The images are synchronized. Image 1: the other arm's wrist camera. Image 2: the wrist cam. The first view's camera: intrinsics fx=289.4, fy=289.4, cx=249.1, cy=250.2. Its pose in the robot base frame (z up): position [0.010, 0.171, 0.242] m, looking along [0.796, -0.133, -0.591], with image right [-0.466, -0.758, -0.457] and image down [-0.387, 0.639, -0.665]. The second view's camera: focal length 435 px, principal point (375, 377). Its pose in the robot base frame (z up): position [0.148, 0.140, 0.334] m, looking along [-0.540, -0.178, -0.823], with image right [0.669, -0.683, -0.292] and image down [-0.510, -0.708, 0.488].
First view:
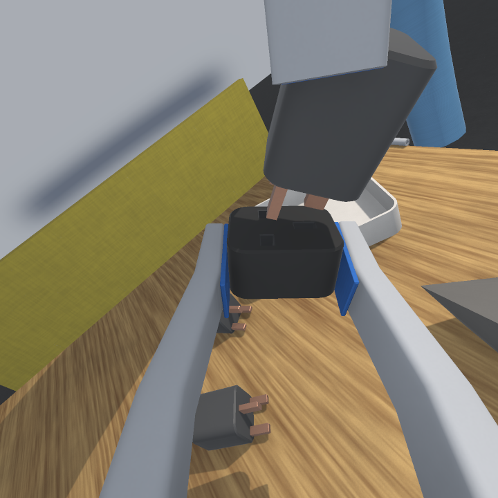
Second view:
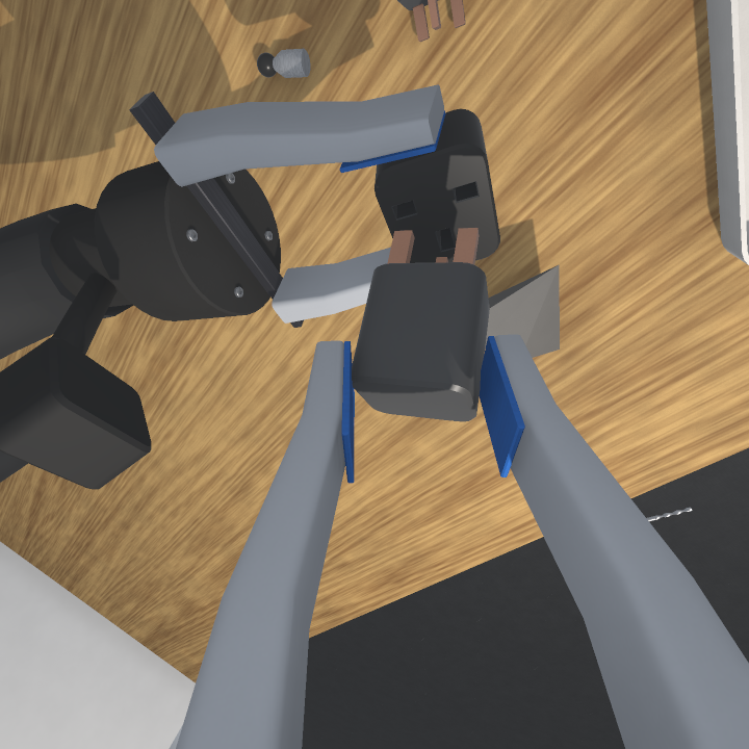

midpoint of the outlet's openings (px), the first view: (287, 225)
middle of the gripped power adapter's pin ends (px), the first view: (295, 202)
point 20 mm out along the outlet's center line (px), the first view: (290, 181)
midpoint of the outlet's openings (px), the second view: (440, 223)
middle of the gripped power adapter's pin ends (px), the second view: (440, 249)
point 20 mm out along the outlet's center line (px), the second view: (442, 259)
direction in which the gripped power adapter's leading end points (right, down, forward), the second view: [0.19, -0.92, 0.33]
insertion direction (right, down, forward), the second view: [0.05, -0.81, 0.58]
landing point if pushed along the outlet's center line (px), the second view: (439, 229)
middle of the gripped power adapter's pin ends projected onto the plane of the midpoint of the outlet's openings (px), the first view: (293, 226)

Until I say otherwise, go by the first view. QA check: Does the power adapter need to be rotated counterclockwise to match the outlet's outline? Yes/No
Yes

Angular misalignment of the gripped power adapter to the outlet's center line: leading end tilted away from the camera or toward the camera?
away

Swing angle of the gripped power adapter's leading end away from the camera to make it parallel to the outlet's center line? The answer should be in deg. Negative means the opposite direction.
-11

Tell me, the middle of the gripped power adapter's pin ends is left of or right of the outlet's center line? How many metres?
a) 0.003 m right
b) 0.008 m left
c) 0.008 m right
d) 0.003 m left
a

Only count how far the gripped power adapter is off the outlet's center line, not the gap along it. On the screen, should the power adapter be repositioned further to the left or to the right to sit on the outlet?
It should be repositioned further to the left.

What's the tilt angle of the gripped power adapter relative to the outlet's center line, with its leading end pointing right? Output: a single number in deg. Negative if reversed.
-14

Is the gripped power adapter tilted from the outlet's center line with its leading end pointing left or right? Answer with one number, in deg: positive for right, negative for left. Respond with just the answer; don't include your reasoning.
-14

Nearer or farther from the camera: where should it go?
farther

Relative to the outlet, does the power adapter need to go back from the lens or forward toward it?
Back from the lens, 1 mm.

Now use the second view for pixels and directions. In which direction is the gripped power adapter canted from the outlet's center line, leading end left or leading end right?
right

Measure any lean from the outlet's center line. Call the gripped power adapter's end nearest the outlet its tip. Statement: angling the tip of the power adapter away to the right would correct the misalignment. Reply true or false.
false
